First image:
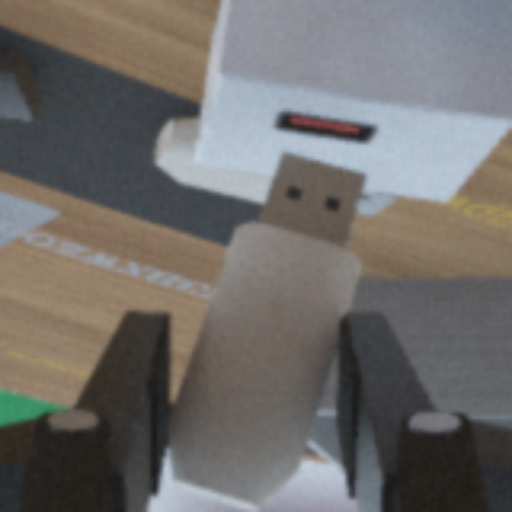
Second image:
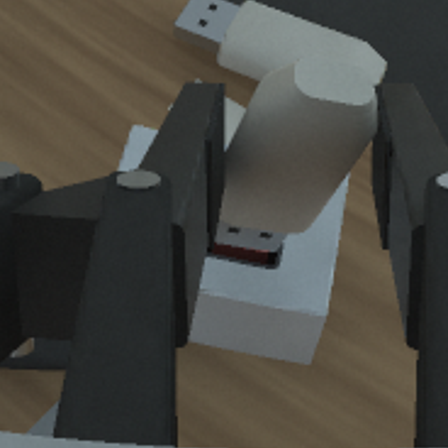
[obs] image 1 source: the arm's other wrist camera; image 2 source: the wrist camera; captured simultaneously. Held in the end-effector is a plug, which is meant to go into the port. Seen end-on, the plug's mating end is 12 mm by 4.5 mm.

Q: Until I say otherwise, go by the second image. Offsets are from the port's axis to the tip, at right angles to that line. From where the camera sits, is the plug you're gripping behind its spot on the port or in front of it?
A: In front
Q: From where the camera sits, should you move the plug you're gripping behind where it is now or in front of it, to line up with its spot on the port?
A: Behind
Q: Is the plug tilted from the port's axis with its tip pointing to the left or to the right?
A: Left
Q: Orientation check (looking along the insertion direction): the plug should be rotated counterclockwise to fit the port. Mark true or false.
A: False
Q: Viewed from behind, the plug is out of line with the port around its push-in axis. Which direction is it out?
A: Counterclockwise
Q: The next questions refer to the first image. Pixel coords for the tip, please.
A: [324, 168]
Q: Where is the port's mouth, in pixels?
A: [325, 127]
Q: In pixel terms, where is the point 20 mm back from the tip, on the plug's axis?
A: [281, 302]
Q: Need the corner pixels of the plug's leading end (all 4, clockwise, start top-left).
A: [282, 149], [368, 173], [365, 186], [281, 163]
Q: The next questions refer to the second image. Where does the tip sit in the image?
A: [241, 235]
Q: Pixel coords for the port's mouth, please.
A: [240, 246]
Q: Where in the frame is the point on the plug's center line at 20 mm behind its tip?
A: [275, 179]
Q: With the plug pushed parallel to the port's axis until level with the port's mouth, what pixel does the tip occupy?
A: [238, 254]
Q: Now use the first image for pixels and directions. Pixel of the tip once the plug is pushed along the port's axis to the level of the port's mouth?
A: [328, 122]
